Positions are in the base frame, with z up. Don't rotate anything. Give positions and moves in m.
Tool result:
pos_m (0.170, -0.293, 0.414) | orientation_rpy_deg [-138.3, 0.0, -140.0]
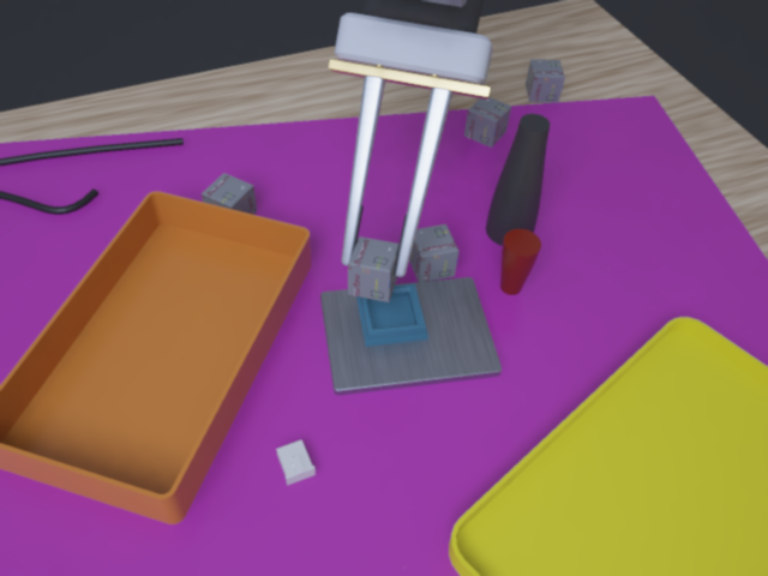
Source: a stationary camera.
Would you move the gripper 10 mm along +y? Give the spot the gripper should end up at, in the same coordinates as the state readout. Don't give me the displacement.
(0.170, -0.283, 0.414)
